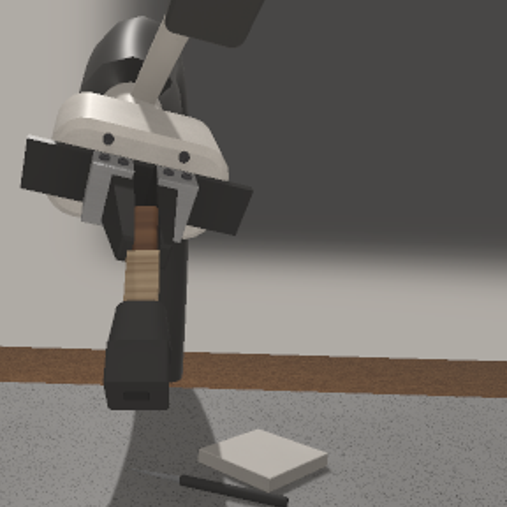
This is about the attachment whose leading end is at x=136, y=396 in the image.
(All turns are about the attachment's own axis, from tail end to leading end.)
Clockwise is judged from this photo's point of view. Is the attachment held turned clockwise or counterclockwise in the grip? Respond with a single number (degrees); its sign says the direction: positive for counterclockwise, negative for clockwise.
19
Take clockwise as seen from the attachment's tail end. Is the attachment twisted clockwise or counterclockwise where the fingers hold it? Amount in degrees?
clockwise, 19°
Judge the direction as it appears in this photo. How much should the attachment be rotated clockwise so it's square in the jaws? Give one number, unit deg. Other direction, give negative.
19
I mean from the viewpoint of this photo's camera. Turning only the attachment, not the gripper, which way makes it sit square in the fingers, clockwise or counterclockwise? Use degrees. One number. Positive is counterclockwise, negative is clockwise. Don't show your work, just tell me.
-19
